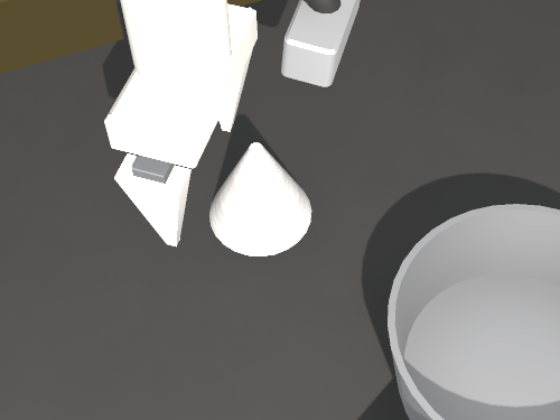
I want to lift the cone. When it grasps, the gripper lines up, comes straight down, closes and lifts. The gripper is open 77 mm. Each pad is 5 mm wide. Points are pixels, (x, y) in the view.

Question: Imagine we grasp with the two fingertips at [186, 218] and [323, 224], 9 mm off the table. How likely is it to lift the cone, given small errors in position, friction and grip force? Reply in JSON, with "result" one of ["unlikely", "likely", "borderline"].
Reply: {"result": "borderline"}
